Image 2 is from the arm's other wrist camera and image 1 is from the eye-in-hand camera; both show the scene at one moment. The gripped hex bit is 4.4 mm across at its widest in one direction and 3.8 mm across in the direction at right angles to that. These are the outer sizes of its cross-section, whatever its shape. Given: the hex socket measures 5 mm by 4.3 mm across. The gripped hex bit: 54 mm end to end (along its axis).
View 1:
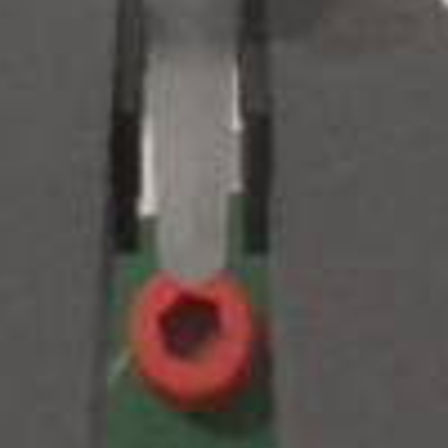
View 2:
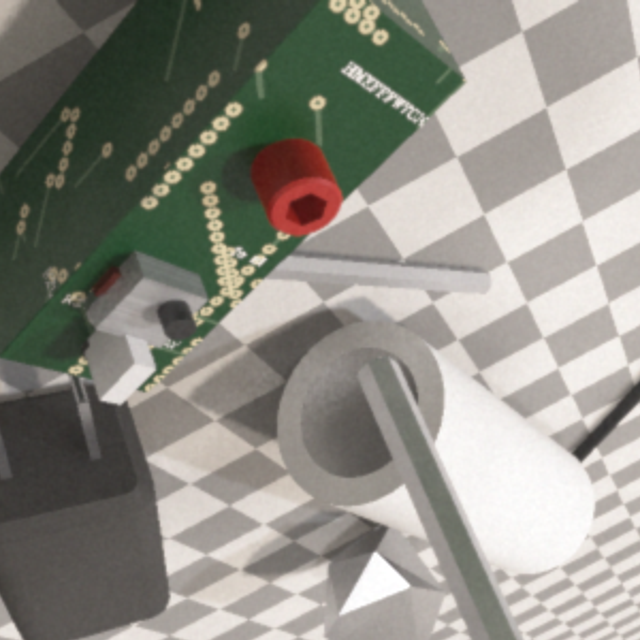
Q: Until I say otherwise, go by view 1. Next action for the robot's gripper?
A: Roll the gripped hex bit 14 degrees counterclockwise, as seen from its rear end. Then slide it straight in.
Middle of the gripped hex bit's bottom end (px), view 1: (191, 248)
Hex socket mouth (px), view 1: (191, 327)
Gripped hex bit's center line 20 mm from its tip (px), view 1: (191, 152)
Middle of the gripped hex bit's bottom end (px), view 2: (376, 367)
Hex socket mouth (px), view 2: (306, 210)
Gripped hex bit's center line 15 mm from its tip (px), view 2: (431, 490)
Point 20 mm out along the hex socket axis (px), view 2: (369, 352)
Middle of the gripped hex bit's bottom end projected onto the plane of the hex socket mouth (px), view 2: (306, 210)
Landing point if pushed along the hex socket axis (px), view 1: (191, 326)
